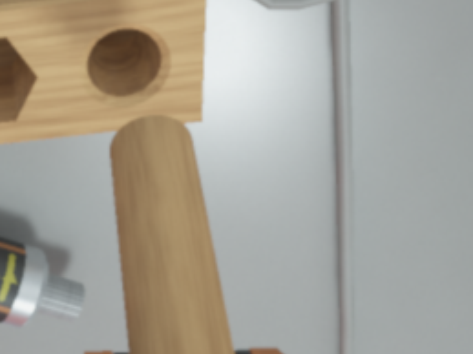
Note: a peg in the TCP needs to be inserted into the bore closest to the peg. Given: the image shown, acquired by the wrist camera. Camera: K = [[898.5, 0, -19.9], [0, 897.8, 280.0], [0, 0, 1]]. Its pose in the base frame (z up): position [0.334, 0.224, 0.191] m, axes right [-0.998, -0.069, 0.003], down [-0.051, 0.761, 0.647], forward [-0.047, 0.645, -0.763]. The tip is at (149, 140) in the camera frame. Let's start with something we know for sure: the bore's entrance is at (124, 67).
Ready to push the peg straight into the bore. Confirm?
No. Swing the peg's tail end 5° right and 7° closer to the camera, pivoting on its tip. Shift the peg 0.8 mm left and 1.9 mm closer to the camera. Then slide it straight in.
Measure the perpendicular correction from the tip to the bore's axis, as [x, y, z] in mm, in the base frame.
[1.5, -1.4, 0.0]
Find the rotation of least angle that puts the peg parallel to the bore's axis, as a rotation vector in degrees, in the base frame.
[8, -2, 0]
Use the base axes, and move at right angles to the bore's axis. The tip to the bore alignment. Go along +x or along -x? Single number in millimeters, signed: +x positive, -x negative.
1.5
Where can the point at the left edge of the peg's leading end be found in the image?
(120, 147)
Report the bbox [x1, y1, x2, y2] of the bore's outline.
[87, 31, 162, 100]
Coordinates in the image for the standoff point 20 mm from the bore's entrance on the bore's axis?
(138, 118)
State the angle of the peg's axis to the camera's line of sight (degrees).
40°
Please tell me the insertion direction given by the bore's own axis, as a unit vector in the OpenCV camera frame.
[0.00, -0.65, 0.76]
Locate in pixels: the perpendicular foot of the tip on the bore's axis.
(142, 133)
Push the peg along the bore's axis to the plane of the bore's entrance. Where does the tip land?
(131, 74)
